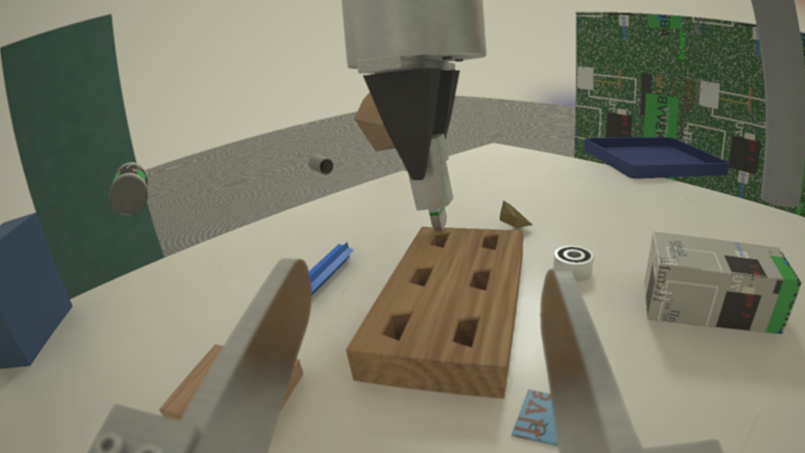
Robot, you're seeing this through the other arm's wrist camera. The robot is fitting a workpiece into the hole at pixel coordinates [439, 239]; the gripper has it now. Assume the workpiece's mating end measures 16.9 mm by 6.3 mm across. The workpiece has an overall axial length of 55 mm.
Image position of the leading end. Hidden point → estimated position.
[440, 228]
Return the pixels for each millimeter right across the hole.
1.7
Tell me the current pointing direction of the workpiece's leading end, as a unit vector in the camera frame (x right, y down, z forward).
[0.20, 0.92, 0.35]
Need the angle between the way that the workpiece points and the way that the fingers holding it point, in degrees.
7°
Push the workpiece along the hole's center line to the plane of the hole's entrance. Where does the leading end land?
[440, 230]
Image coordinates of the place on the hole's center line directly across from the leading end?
[439, 236]
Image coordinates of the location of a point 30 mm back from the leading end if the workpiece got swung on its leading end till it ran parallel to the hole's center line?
[437, 181]
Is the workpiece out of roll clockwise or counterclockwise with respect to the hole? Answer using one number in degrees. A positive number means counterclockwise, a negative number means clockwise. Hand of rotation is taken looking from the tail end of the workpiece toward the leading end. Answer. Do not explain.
1
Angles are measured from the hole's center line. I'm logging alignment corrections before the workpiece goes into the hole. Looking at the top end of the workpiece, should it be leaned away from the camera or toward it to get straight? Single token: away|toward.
toward
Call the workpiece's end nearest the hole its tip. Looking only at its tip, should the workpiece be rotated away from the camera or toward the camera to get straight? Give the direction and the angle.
Away from the camera, 7°
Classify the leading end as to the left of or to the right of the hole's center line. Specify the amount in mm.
right, 1.1 mm
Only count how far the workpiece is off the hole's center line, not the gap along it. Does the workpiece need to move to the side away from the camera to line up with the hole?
No
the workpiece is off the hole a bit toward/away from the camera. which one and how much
away, 12.4 mm
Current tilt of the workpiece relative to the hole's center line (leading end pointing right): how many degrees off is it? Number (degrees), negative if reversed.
8
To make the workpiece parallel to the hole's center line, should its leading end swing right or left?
left
